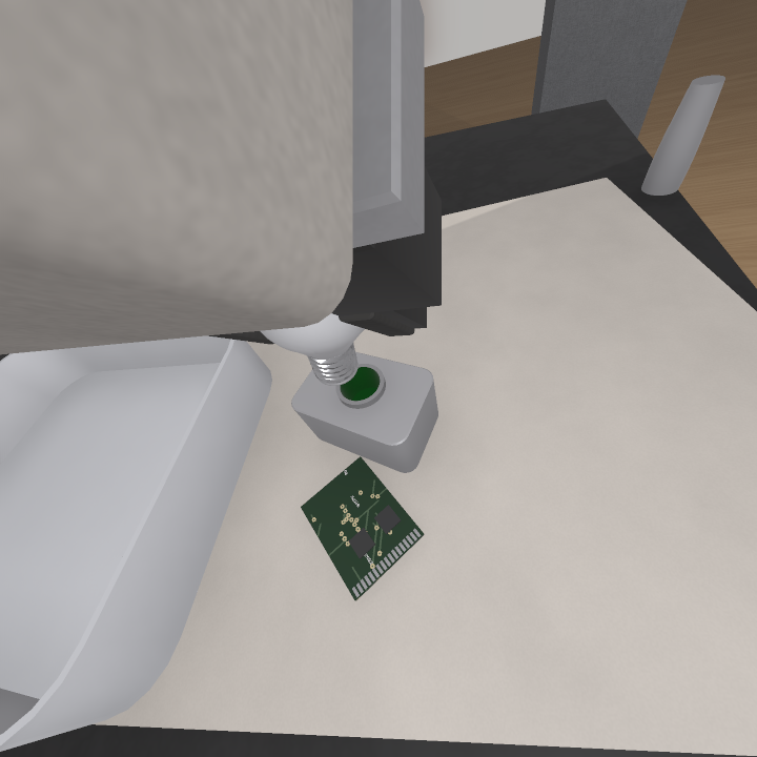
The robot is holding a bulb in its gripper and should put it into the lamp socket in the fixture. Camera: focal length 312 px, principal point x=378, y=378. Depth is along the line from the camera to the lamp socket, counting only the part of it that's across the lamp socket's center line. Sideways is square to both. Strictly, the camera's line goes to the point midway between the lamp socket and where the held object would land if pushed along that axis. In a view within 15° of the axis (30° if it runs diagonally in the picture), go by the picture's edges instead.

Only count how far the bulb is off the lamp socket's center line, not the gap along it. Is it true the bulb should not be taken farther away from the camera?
No
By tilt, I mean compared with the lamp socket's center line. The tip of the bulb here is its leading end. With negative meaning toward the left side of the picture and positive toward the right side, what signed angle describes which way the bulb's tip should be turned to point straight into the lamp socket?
+7°
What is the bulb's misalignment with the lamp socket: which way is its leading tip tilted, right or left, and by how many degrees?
Left, 7 degrees
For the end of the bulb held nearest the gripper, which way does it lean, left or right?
right
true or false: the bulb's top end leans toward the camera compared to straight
true
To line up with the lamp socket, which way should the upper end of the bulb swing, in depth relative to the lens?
Away from the lens
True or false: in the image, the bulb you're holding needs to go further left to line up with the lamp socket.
False
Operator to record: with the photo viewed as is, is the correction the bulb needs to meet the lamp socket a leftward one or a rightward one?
Rightward
